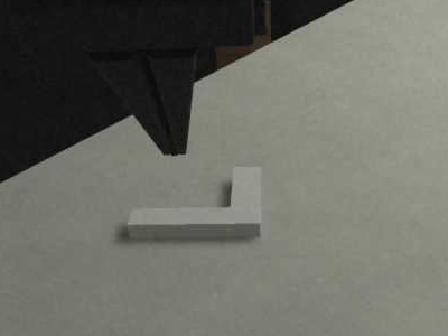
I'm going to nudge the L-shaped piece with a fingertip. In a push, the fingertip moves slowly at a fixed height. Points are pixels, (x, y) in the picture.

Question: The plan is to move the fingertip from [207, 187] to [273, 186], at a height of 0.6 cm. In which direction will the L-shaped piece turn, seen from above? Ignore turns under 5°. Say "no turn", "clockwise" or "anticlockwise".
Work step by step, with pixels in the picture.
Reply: In the picture, it goes mostly right.
The center of mass is at [216, 210].
The push's line passes above the center of mass.
Pushing right, above the center of mass, turns it clockwise.
Answer: clockwise
